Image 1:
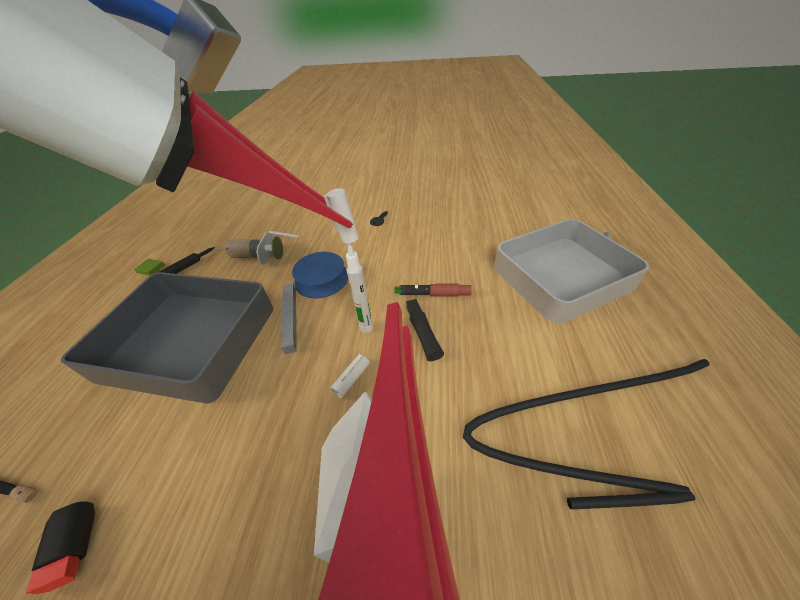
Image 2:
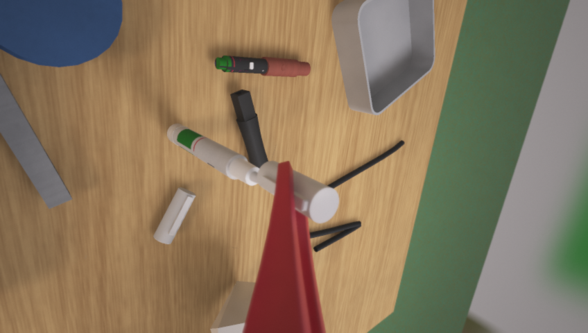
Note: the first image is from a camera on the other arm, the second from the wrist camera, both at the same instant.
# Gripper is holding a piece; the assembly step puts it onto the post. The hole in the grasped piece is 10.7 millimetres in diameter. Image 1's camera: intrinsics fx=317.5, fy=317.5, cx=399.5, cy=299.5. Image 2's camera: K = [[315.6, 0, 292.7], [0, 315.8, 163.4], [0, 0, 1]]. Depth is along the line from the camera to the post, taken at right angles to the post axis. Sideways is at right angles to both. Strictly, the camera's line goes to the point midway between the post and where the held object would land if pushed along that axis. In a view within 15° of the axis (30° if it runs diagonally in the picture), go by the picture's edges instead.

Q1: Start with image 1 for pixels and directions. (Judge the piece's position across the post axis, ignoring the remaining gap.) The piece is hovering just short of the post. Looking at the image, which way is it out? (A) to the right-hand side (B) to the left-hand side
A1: A

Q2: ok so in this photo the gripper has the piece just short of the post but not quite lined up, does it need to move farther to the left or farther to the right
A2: farther to the left

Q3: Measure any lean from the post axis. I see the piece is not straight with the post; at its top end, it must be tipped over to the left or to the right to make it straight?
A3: It must be tipped to the right.

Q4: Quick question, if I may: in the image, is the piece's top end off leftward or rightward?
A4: It is off 6° leftward.

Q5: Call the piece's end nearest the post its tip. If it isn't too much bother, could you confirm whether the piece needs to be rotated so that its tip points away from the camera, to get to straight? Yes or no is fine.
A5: Yes

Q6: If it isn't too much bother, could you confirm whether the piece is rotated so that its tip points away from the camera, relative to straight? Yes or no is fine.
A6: No

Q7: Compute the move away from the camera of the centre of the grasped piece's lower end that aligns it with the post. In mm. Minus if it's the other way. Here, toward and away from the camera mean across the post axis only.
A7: -4.3

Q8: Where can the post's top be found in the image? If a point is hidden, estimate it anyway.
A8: (349, 245)

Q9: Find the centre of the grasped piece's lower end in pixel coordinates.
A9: (350, 239)

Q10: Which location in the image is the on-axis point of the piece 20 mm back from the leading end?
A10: (343, 215)

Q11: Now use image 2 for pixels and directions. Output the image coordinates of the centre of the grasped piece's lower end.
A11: (269, 174)

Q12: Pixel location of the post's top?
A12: (265, 183)

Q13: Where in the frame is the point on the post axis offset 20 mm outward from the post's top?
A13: (294, 199)

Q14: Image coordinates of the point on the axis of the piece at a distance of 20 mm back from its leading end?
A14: (295, 189)

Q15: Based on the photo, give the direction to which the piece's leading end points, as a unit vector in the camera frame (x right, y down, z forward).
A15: [-0.56, -0.25, 0.79]

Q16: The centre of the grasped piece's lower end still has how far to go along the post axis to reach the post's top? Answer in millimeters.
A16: 2.3 mm

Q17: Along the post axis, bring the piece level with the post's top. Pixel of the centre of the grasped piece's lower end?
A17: (266, 173)

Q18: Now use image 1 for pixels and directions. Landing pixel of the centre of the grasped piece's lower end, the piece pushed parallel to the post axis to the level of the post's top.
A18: (351, 241)

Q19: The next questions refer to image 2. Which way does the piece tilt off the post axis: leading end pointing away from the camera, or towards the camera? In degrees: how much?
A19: 8° away
